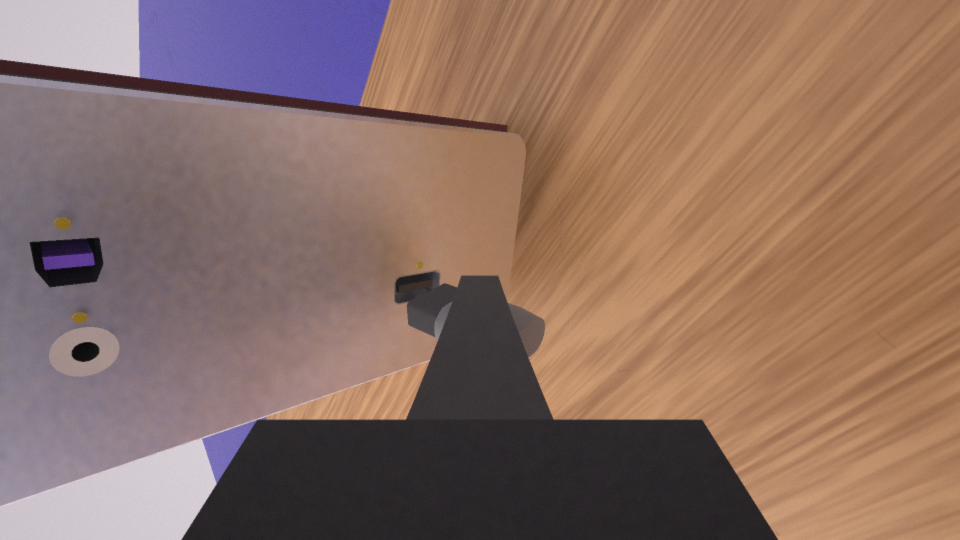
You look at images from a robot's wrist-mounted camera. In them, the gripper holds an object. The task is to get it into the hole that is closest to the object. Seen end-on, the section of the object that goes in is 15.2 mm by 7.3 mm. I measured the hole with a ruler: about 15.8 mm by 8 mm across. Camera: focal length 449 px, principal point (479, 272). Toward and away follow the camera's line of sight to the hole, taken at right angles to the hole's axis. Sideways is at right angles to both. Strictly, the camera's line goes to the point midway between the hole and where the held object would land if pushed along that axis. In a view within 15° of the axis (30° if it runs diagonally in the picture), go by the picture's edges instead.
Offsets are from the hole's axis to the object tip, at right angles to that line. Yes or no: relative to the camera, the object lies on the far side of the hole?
No
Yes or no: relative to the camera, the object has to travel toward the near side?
No
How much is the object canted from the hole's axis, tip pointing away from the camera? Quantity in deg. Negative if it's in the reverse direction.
-7
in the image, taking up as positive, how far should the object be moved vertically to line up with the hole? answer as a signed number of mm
+3 mm
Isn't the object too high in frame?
No
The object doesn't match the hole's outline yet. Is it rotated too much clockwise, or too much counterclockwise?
It's rotated too much counterclockwise.
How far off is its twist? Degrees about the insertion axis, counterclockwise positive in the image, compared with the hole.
+9
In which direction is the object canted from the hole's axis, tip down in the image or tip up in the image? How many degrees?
5° down
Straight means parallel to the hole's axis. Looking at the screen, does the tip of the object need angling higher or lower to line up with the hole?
Higher
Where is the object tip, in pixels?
(427, 303)
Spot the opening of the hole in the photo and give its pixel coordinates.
(417, 286)
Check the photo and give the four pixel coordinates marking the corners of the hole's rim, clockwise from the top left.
(395, 277), (439, 270), (437, 294), (394, 304)
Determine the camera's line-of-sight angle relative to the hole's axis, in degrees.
42
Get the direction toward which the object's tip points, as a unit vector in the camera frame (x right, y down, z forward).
[-0.78, -0.25, 0.57]
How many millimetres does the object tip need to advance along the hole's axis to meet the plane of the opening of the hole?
12 mm
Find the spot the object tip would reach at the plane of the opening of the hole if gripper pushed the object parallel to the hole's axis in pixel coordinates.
(401, 289)
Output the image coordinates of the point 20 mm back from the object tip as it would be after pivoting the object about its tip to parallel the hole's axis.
(479, 331)
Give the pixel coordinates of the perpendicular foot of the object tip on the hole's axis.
(444, 300)
